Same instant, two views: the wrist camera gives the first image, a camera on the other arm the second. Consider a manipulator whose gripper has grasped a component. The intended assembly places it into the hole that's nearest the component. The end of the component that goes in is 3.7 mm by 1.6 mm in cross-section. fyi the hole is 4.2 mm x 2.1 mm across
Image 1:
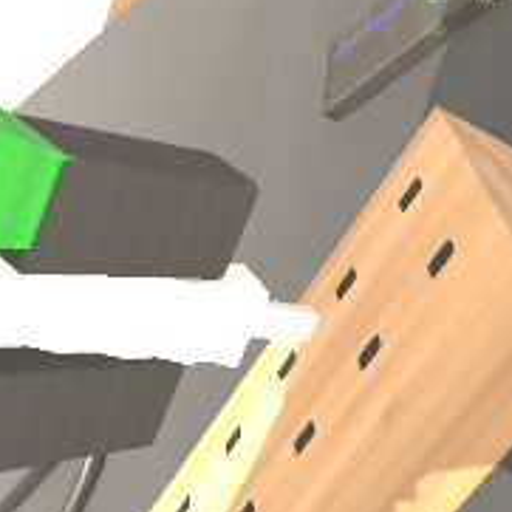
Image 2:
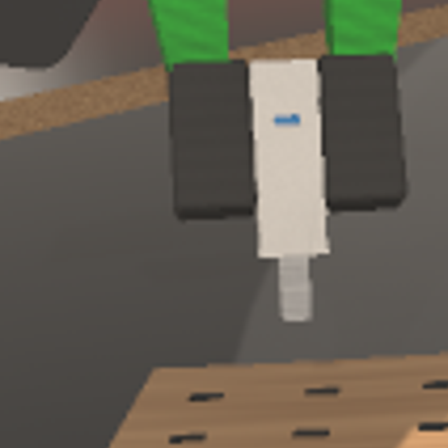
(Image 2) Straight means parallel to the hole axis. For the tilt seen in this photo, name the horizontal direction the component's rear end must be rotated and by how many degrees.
Left, 3°
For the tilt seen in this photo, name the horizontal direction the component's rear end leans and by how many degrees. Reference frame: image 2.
Right, 3°
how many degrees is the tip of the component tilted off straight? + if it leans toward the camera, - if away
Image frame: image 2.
+11°
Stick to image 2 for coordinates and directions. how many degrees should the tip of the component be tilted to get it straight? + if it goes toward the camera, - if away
-11°
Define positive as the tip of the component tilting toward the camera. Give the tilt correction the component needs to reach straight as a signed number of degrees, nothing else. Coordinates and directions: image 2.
-11
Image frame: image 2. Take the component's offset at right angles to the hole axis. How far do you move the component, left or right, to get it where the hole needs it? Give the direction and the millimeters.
2.2 mm right
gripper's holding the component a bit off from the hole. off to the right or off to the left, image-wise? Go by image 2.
to the left
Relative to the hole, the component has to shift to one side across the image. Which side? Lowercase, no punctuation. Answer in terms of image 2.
right
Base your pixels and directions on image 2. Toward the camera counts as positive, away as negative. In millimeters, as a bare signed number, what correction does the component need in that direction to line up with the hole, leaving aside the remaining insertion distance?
1.9
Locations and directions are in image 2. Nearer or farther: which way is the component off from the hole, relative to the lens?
Farther
